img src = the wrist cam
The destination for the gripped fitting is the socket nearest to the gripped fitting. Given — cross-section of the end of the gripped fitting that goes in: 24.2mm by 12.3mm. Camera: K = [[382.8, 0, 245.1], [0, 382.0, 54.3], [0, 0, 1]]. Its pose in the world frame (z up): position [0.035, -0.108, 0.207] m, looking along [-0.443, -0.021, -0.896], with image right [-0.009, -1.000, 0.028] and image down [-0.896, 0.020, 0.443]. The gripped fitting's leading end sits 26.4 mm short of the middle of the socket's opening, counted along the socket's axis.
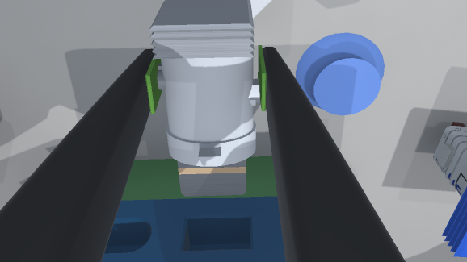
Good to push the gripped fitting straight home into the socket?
Yes. It's lined up and straight, so push it straight in.

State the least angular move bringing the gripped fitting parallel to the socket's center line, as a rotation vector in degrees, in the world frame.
[0, 0, 0]

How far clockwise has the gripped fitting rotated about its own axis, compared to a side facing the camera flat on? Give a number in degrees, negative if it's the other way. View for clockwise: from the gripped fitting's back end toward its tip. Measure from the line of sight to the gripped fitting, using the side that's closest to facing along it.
5

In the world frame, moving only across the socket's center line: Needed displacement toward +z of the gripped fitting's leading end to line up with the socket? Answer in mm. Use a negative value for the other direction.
0

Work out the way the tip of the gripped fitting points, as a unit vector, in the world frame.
[-1.00, 0.00, 0.00]
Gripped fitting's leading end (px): (214, 184)
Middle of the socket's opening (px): (217, 231)
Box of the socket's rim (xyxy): [182, 215, 250, 249]
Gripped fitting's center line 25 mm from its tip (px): (211, 133)
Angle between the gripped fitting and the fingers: 90°
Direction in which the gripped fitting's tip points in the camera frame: [0.01, 0.90, 0.44]
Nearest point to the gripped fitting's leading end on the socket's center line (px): (214, 184)
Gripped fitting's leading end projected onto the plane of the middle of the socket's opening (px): (217, 231)
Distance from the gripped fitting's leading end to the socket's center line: 0 mm
